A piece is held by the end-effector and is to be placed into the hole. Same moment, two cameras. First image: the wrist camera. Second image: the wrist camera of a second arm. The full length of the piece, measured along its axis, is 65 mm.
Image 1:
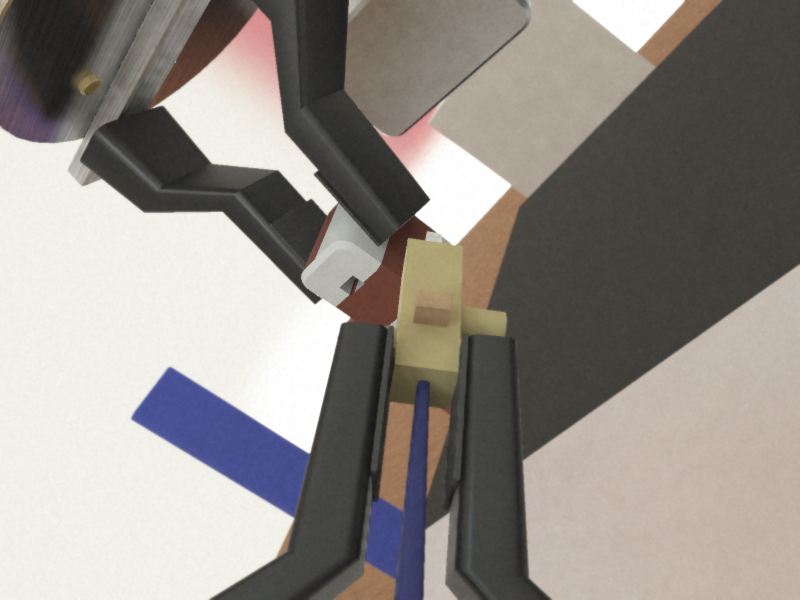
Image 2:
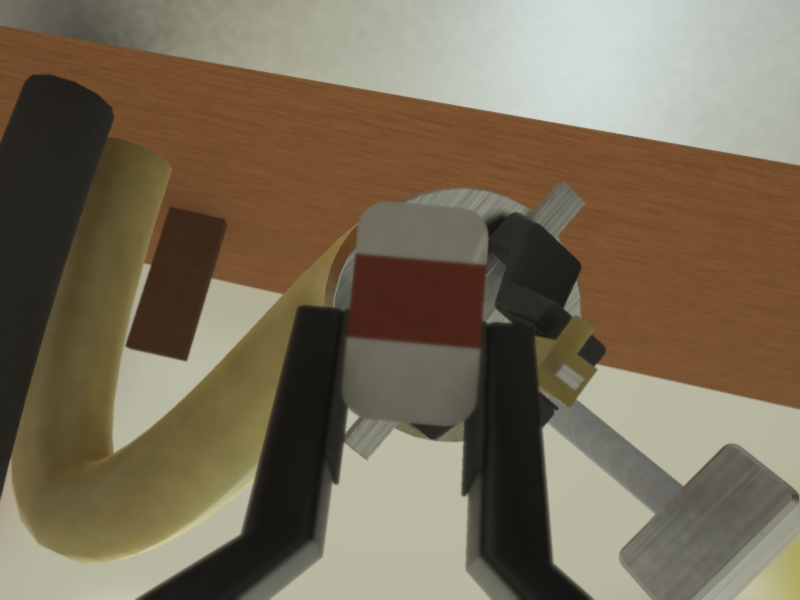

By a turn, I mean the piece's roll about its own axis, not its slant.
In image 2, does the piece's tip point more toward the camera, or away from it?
toward
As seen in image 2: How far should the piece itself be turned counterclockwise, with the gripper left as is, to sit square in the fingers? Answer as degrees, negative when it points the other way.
-4
